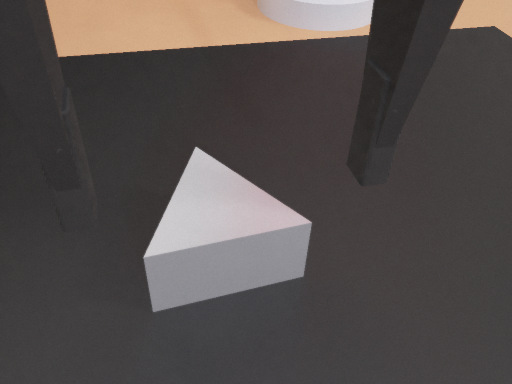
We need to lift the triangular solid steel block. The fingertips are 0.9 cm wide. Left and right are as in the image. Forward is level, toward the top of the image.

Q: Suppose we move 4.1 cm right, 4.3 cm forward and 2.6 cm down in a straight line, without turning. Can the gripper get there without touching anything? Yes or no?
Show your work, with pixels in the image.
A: Path of the gripper's tip: [232, 193] to [344, 173]
Height above the table: 4.1 cm to 1.4 cm
After 3.7 cm, a finger hits the triangular solid steel block at [191, 185].
Answer: No
